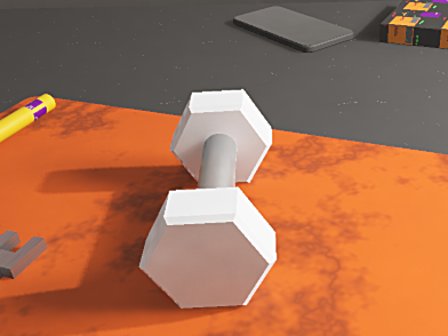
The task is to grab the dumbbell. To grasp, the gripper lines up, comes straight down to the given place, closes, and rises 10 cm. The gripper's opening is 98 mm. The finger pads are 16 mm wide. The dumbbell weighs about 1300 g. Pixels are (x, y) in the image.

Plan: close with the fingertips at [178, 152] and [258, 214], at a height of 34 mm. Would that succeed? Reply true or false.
false
